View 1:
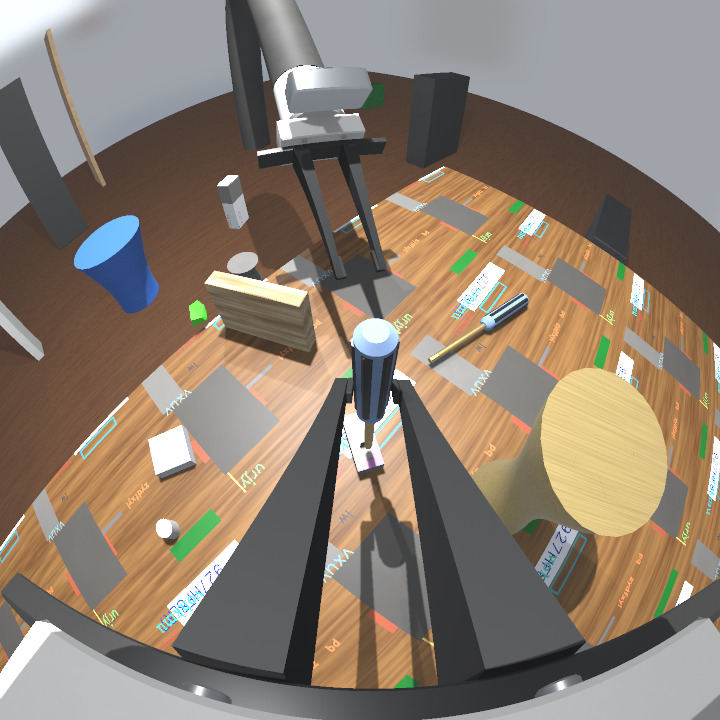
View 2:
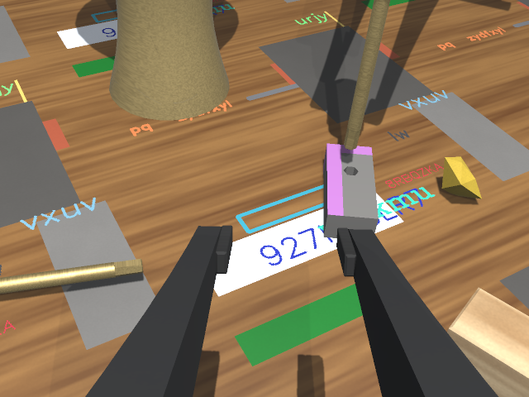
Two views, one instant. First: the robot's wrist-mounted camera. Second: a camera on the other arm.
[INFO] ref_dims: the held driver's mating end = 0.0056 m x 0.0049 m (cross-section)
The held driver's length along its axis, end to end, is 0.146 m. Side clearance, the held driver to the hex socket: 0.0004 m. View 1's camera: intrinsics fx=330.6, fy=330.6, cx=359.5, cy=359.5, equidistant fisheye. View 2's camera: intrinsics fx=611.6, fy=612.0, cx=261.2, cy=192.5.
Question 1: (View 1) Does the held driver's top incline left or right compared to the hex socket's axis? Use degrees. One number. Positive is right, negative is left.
-0.7
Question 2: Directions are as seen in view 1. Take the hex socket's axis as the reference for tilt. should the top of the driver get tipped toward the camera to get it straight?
no
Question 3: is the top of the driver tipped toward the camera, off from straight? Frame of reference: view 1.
yes
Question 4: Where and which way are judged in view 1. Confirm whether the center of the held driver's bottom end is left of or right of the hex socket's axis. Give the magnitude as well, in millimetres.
3 mm right
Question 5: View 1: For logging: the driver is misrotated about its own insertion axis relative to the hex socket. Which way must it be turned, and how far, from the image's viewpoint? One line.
counterclockwise 18.3 degrees
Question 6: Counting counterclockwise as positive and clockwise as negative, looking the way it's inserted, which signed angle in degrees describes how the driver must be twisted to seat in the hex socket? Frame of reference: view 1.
18.3°
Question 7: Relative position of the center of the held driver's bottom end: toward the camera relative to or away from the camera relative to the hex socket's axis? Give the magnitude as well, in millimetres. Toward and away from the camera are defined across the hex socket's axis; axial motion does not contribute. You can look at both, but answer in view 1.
3 mm toward
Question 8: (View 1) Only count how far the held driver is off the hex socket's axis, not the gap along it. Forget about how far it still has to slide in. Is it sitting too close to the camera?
Yes
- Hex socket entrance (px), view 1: (364, 445)
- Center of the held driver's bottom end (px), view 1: (368, 445)
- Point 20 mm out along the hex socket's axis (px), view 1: (364, 437)
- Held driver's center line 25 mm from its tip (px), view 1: (368, 436)
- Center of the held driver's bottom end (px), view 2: (349, 146)
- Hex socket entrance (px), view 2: (351, 170)
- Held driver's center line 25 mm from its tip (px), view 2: (361, 96)
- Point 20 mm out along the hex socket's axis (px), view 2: (358, 133)
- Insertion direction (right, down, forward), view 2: [-0.05, 0.73, 0.68]
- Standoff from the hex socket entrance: 10 mm
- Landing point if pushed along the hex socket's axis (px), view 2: (346, 165)
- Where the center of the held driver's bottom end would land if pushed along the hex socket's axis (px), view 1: (367, 449)
